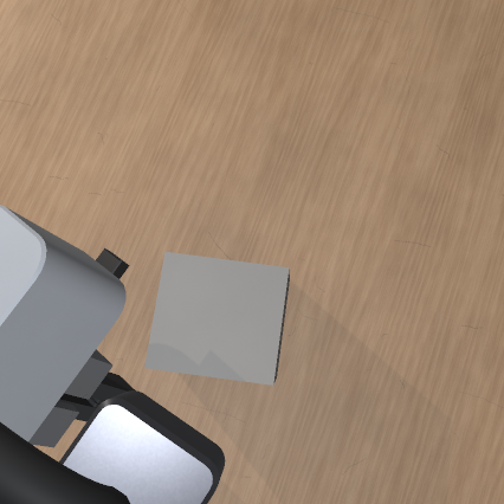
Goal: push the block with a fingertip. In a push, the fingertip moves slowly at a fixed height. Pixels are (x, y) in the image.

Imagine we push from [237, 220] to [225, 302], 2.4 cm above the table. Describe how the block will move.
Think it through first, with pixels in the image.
In the image, it goes mostly down.
The center of mass is at [224, 319].
The push's line passes through the center of mass.
Pushing down, through the center of mass, slides it with almost no turn.
Answer: It slides along with almost no turn.
